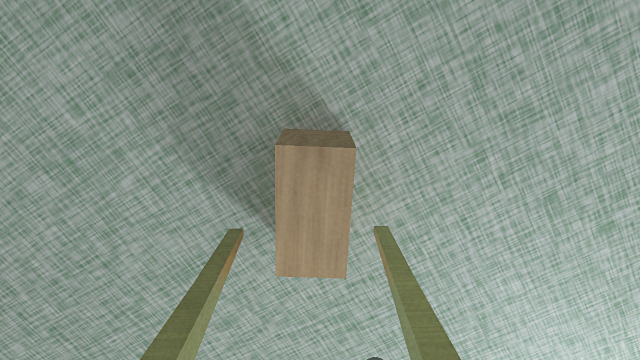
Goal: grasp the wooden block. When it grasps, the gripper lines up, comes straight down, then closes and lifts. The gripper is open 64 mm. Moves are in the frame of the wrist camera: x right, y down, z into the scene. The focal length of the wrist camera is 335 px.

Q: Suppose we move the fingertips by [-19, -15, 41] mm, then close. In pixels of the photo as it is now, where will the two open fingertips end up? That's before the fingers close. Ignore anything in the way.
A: [227, 196] and [331, 194]

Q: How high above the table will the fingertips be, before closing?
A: 15 mm

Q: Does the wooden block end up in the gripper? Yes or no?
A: No
